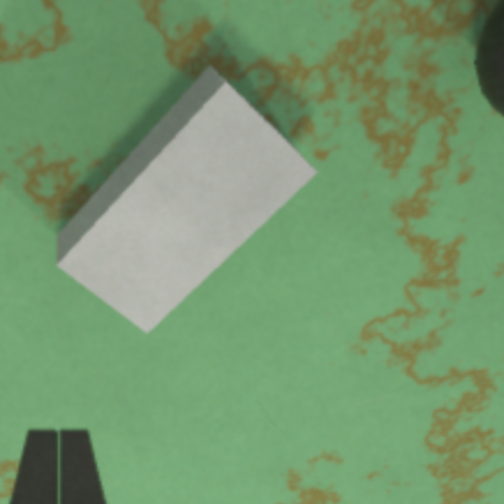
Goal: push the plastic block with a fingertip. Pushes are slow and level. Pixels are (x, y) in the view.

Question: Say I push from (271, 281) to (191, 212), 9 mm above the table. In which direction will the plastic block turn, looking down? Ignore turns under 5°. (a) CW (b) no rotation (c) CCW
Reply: b
